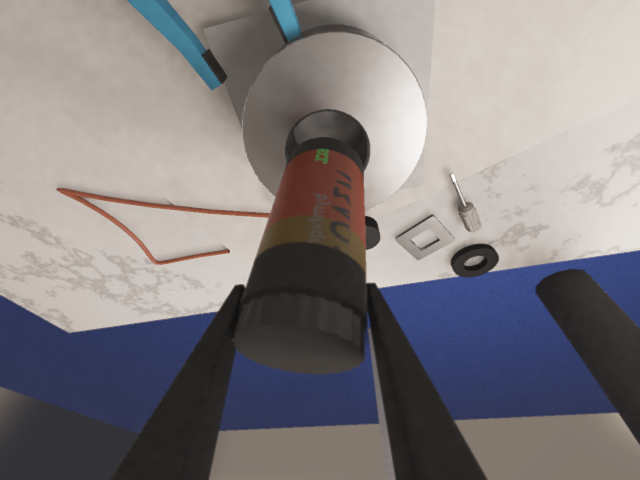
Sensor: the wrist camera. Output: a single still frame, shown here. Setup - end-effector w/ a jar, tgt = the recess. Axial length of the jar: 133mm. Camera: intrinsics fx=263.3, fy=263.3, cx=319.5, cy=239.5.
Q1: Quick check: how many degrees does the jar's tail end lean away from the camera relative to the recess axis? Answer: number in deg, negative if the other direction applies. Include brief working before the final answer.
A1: Leading end at (324, 172)
50 mm back along its center line: (318, 217)
If it were straight, that would be at (324, 212)
The difference has a component of 5.8 px farther from the camera
At about 1.3 px/mm, that's 5.8 / 1.3 = 4.5 mm
Its tail end leans asin(4.5 / 50) = 5° that way, so its leading end points closer to the camera
Answer: 5

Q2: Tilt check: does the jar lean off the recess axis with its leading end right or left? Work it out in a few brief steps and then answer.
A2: Leading end at (324, 172)
50 mm back along its center line: (318, 217)
If it were straight, that would be at (324, 212)
The difference has a component of 6.2 px left
At about 1.62 px/mm, that's 6.2 / 1.62 = 3.8 mm
Its tail end leans asin(3.8 / 50) = 4° that way, so its leading end points right
Answer: right

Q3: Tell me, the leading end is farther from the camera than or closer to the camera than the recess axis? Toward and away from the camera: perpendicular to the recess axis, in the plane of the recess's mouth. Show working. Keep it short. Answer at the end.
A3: Leading end at (324, 172), recess at (327, 154)
Gap along the axis ≈ 18.1 mm
Pushed straight in, it lands at (325, 161)
Its miss has a component of 6.8 px farther from the camera
Scale that way ≈ 1.19 px/mm
Offset = 6.8 / 1.19 = 5.7 mm
Answer: farther

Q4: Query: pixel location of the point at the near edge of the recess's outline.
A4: (328, 112)

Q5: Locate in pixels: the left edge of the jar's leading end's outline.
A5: (289, 170)

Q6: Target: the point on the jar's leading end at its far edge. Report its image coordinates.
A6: (325, 200)

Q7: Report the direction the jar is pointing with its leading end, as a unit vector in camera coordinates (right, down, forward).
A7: [0.10, -0.73, 0.67]

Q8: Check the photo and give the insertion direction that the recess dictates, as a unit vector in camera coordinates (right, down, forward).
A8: [0.02, -0.67, 0.74]

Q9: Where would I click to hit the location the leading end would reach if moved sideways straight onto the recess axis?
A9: (327, 165)
